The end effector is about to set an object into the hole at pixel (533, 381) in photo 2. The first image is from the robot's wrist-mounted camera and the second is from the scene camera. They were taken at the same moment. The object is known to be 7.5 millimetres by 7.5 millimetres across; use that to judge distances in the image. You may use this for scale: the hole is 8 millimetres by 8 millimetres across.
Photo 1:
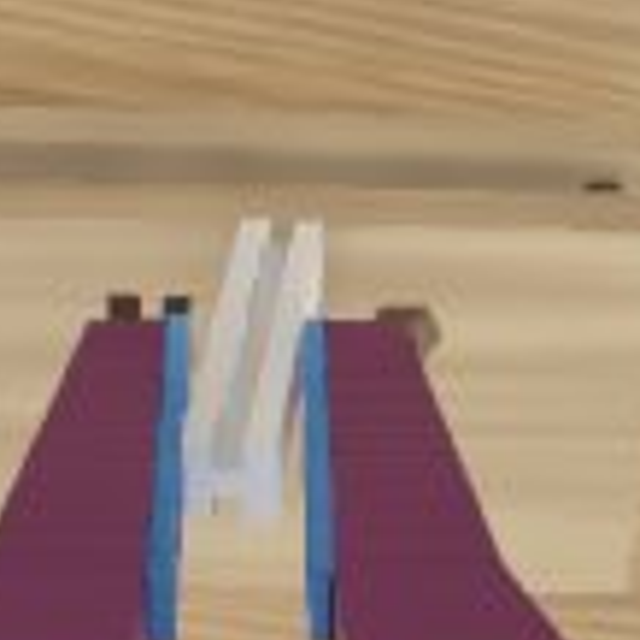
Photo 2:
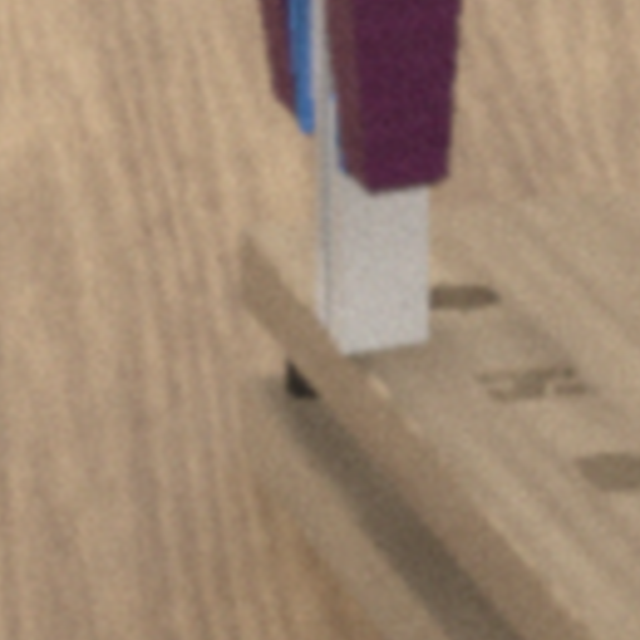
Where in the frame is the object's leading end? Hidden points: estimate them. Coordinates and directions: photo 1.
[282, 255]
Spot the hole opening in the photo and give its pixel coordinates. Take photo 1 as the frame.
[149, 330]
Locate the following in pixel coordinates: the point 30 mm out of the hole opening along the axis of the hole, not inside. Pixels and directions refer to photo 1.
[143, 550]
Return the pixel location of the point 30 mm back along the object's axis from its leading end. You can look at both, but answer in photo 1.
[235, 451]
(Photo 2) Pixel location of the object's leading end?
[371, 327]
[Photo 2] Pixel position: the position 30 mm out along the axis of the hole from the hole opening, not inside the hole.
[538, 24]
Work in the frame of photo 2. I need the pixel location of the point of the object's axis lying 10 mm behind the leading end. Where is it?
[371, 219]
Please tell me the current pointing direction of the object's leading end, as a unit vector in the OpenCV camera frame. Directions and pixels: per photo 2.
[0.09, 0.83, 0.55]
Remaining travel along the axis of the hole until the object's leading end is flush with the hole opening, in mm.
2 mm
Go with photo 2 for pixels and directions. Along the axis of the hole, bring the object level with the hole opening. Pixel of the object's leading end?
[371, 349]
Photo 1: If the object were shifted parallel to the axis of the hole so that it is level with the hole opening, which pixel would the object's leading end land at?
[281, 243]
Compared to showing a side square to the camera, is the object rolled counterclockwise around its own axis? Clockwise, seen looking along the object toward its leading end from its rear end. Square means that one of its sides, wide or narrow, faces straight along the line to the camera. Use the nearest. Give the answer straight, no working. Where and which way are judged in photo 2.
Yes
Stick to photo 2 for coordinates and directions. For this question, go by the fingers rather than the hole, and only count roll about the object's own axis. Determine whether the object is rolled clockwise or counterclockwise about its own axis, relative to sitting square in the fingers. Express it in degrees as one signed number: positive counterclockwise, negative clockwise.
-0.2
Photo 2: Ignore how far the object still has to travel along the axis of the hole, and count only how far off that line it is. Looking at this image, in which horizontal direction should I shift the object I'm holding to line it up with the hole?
To the right.
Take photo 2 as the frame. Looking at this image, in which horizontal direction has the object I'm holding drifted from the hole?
To the left.
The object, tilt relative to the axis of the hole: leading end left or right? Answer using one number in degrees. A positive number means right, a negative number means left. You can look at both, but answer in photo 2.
0.4
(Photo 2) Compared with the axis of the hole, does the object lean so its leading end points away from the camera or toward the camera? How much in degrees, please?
Away, 10.2°
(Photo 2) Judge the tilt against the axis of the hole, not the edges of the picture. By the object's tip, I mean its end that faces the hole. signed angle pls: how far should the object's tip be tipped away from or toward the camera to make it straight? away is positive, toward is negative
-10.2°
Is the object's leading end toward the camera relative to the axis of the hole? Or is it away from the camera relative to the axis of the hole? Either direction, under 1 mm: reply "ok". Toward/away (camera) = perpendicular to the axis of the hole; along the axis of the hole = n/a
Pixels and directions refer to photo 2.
Away
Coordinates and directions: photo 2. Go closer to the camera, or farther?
Closer.
